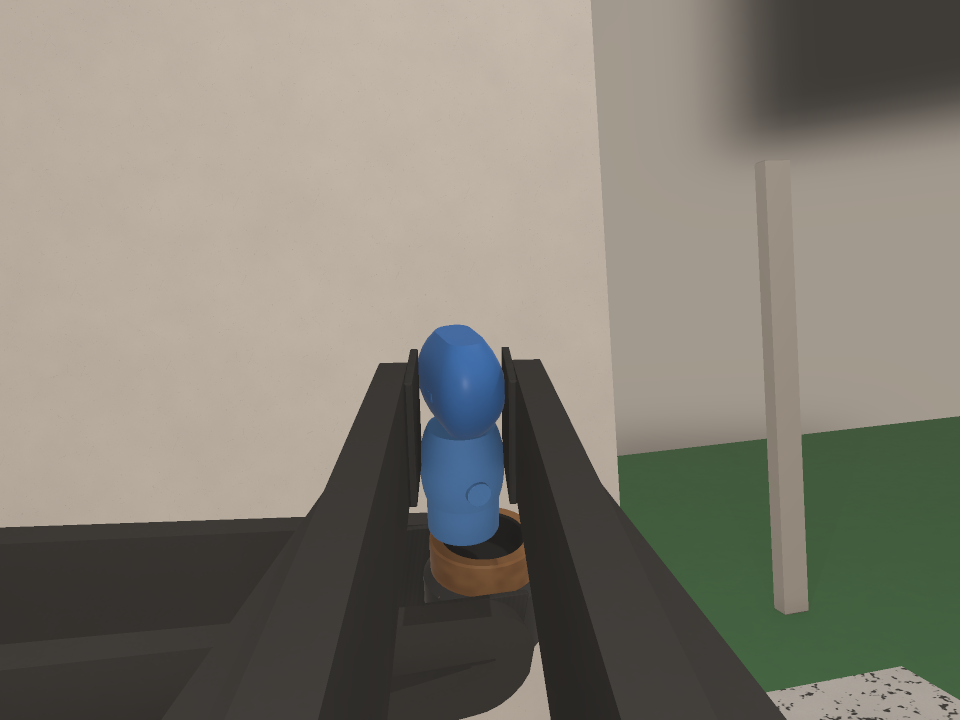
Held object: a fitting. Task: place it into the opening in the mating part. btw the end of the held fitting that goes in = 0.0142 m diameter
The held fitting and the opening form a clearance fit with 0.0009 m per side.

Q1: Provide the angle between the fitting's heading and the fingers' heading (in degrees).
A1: 85 degrees
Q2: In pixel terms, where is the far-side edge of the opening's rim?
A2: (482, 512)
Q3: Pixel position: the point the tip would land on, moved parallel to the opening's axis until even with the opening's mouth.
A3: (463, 535)
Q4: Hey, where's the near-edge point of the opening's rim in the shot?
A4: (484, 558)
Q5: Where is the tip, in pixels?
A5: (463, 526)
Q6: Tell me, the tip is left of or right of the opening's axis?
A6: Left
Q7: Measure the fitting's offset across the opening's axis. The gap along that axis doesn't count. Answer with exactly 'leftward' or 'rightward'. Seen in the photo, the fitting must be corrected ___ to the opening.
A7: rightward
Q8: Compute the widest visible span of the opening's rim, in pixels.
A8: 80 px
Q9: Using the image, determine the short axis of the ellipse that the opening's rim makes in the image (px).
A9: 45 px
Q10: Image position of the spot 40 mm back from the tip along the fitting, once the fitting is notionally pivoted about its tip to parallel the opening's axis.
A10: (458, 337)
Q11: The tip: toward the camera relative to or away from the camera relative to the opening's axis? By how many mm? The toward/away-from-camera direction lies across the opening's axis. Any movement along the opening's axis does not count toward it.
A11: Toward, 0.1 mm
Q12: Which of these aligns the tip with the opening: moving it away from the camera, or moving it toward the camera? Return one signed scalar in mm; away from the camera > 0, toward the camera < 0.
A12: 0.1
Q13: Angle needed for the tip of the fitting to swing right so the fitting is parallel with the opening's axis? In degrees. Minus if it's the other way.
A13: 0
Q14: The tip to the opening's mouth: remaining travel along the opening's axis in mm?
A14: 2.1 mm
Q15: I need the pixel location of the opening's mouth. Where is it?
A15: (483, 534)
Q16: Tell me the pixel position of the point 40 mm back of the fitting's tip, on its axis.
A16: (458, 337)
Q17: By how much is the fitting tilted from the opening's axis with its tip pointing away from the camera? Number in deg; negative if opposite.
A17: 0
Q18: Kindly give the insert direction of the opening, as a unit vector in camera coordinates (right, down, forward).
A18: [0.01, 0.93, 0.36]
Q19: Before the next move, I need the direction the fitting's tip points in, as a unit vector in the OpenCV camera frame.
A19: [0.01, 0.93, 0.36]
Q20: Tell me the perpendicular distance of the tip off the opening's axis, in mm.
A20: 3.9 mm
